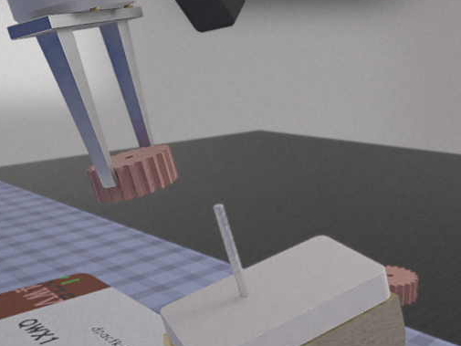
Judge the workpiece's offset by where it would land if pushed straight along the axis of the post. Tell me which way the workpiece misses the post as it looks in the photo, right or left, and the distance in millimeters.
Left, 37.4 millimeters
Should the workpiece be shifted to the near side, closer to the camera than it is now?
Yes
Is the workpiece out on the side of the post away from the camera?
Yes
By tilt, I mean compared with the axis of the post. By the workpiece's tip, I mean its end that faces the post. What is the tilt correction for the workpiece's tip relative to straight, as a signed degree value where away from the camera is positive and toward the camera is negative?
+3°
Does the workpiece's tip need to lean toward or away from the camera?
It needs to lean away from the camera.
